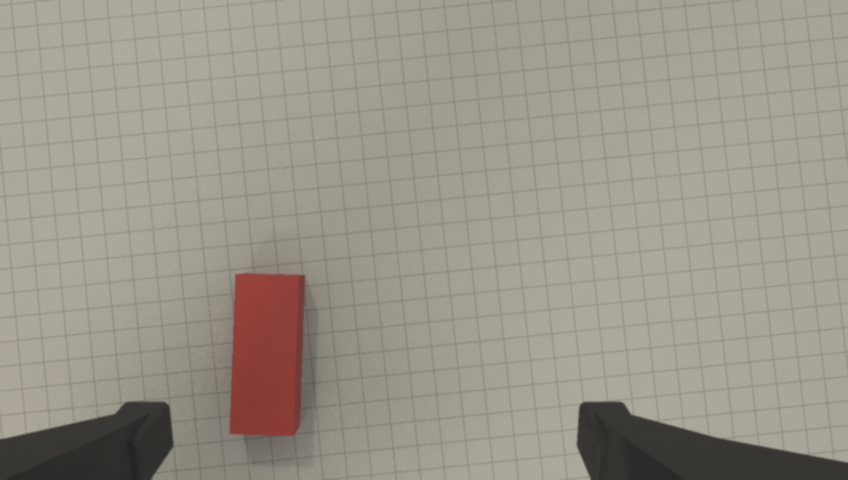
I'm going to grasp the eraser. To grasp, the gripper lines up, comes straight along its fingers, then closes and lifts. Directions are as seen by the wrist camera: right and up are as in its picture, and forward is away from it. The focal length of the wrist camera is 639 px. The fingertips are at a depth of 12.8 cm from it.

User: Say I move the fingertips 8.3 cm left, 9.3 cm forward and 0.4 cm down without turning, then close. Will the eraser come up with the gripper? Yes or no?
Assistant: No

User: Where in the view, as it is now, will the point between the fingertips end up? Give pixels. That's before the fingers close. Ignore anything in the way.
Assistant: [156, 357]

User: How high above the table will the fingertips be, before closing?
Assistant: 0.5 cm

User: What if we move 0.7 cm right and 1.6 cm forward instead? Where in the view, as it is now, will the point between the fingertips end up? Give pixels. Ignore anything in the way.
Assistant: [411, 403]

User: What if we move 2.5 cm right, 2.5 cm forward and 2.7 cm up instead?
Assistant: [486, 283]

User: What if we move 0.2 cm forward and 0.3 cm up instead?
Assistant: [375, 406]

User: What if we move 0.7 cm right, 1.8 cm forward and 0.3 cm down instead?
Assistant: [410, 416]

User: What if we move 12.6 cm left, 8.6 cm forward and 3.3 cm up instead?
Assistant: [18, 250]

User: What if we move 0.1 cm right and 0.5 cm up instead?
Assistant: [380, 399]
